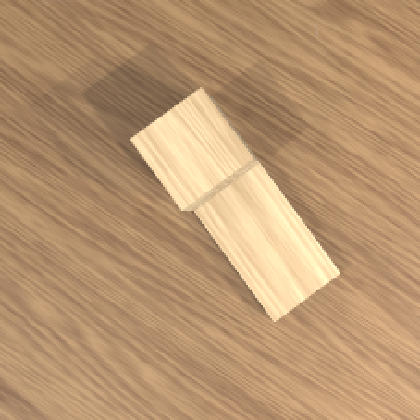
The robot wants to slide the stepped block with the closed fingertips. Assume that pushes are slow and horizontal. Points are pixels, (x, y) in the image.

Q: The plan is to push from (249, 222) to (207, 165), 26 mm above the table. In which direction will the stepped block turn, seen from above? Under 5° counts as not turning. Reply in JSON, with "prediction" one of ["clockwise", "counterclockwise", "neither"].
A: {"prediction": "neither"}
